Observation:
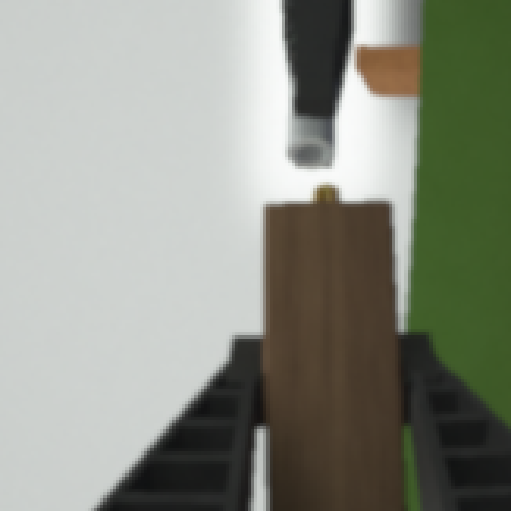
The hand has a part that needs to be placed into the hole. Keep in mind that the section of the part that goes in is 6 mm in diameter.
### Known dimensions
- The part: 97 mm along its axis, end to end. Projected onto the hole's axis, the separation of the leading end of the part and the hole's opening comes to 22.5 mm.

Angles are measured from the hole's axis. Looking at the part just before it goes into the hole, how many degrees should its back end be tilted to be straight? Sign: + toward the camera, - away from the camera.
-2°

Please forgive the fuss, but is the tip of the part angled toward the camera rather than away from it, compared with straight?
No

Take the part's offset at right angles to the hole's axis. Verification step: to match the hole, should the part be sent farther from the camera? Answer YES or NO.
YES

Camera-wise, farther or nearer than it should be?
Nearer
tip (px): (326, 191)
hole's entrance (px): (311, 154)
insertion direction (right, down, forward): [0.03, -0.82, 0.57]
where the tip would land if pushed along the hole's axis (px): (327, 113)
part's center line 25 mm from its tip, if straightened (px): (324, 292)
